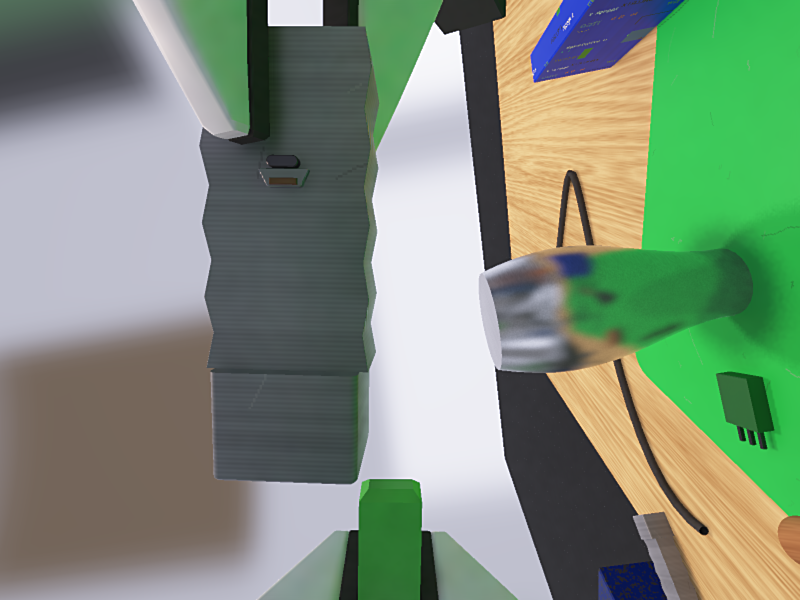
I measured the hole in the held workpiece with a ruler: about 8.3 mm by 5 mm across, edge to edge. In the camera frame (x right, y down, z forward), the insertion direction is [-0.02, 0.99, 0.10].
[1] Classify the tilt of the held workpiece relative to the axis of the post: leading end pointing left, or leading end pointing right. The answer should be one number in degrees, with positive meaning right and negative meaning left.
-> 0

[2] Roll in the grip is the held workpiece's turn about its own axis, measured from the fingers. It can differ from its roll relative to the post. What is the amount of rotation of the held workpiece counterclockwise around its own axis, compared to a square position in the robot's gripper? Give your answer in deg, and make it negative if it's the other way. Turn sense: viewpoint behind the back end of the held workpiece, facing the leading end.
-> 28

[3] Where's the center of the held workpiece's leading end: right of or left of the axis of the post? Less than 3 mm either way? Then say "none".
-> left

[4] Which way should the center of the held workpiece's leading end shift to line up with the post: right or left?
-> right

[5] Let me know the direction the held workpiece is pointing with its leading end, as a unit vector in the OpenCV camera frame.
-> [-0.02, 0.99, 0.10]

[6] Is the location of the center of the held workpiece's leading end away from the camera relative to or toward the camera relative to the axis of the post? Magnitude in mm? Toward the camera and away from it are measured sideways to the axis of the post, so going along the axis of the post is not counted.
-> away, 4.6 mm

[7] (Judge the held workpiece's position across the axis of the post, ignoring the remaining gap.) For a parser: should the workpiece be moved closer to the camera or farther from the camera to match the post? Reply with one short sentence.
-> It should be moved closer to the camera.

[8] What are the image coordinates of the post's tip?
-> [390, 483]

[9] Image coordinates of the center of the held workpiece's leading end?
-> [299, 454]

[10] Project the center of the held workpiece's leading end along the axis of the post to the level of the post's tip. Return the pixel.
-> [300, 469]

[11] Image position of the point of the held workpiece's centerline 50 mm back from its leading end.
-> [296, 58]

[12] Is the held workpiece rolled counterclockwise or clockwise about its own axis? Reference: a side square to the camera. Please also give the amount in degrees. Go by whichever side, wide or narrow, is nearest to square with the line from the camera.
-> clockwise, 16 degrees

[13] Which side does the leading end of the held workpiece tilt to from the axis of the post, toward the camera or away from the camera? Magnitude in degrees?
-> 0 degrees

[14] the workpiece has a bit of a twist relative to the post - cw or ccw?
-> cw

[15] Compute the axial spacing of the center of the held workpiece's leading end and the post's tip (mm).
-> 2.1 mm
